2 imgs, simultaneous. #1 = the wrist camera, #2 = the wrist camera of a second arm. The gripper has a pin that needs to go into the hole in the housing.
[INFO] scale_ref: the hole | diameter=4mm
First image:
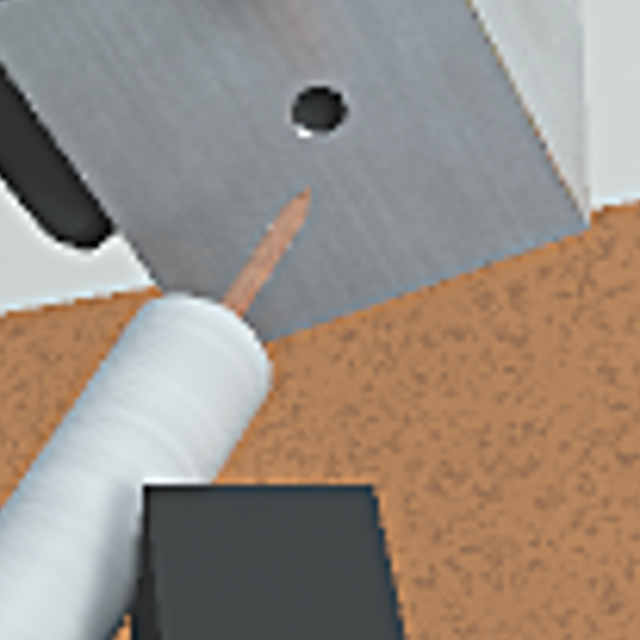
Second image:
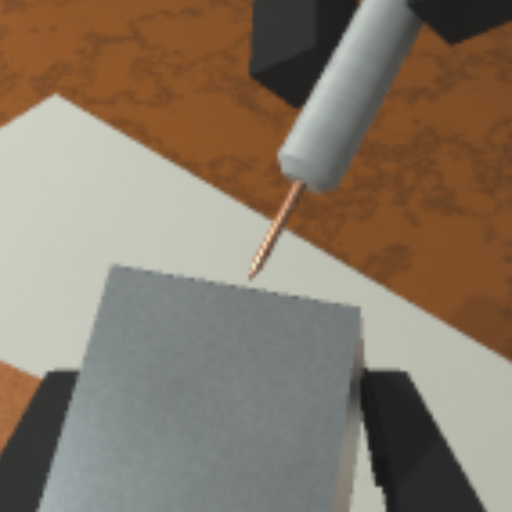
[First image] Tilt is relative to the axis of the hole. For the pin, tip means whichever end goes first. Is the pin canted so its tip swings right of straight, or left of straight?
Right

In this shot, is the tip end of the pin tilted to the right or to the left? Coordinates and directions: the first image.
It's tilted to the right.

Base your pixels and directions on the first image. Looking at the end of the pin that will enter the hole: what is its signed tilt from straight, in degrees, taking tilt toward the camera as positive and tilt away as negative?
3°
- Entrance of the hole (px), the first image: (318, 112)
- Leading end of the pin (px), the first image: (309, 189)
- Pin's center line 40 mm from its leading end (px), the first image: (50, 584)
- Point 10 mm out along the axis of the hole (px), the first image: (311, 199)
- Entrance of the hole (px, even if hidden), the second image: (231, 325)
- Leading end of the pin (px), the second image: (249, 280)
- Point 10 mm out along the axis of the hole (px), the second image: (246, 256)
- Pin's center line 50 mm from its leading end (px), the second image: (398, 2)
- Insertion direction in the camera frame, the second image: [-0.22, 0.83, -0.52]
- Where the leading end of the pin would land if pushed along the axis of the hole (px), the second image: (238, 328)
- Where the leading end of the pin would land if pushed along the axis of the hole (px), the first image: (315, 128)
